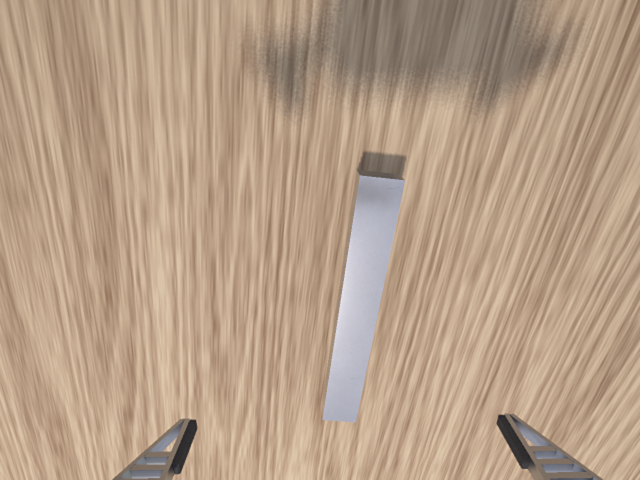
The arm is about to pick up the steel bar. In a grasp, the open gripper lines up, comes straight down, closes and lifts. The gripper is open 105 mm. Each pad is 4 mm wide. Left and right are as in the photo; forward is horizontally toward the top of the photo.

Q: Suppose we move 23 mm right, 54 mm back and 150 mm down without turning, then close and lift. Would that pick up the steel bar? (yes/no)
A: yes

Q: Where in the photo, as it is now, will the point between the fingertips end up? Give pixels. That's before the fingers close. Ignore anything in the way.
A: (359, 310)

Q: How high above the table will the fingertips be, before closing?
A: 8 mm

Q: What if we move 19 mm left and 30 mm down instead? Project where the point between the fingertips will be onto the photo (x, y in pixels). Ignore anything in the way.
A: (296, 360)

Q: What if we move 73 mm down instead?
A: (336, 306)
